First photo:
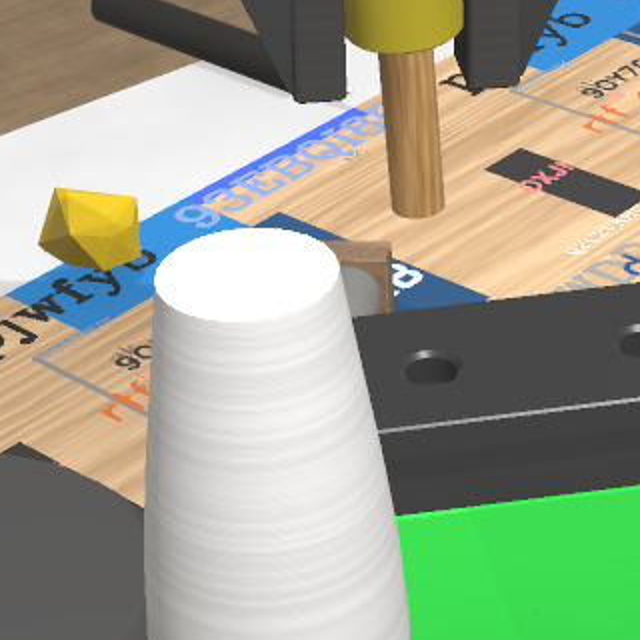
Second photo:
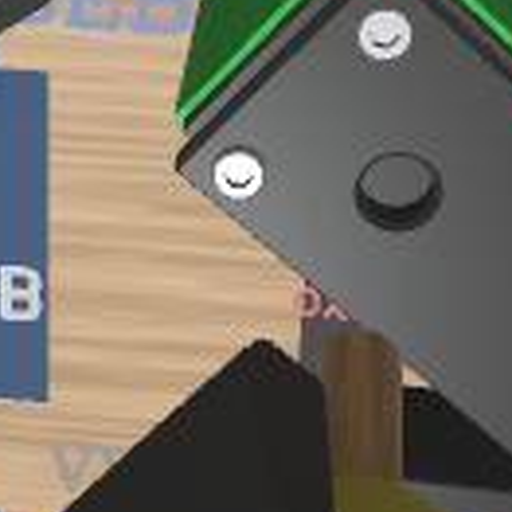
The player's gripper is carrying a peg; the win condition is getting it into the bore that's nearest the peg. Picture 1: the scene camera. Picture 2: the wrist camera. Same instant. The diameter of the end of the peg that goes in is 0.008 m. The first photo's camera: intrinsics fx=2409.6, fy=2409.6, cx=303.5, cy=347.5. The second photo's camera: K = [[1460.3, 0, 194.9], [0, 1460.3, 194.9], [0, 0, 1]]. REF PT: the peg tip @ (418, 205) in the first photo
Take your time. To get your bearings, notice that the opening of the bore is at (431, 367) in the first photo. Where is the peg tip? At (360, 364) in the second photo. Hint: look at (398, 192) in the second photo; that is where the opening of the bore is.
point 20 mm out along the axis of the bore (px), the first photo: (426, 258)
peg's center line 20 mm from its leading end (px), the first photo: (408, 86)
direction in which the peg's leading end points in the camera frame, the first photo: [0.10, 0.83, 0.55]
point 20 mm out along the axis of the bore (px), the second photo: (407, 275)
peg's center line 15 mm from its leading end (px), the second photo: (356, 454)
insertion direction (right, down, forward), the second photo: [0.08, -0.43, 0.90]
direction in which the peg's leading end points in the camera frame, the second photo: [0.12, -0.43, 0.90]
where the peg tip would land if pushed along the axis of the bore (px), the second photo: (353, 215)
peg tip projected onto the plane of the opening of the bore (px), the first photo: (426, 388)

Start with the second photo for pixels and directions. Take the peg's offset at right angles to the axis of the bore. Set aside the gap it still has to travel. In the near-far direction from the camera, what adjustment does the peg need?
Move it nearer the camera.

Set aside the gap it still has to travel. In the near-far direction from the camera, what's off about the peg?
It's too far from the camera.

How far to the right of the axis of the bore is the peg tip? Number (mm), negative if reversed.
-5.5

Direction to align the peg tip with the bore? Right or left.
right
